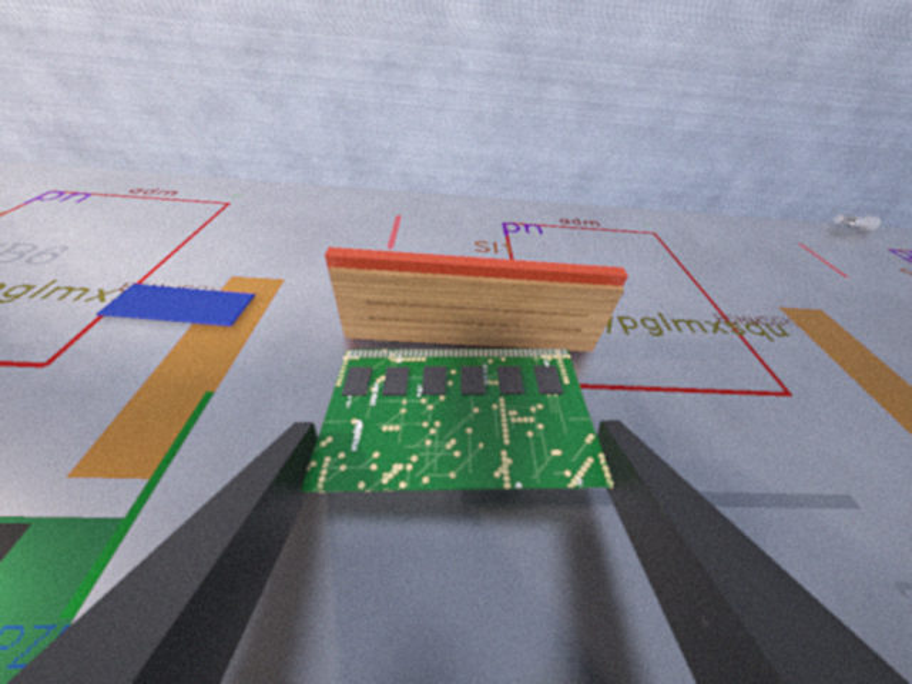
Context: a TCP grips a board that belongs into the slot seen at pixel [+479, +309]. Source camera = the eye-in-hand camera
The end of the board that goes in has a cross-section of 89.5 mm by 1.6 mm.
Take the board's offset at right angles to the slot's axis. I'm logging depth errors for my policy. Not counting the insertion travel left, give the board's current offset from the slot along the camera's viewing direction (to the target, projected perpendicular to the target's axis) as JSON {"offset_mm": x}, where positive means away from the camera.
{"offset_mm": 12}
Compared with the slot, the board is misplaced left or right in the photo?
Left
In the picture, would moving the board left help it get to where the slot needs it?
No
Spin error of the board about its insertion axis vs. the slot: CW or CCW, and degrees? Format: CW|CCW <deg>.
CCW 4
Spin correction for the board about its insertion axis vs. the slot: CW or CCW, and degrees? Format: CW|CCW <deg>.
CW 4
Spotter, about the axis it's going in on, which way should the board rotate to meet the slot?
Clockwise
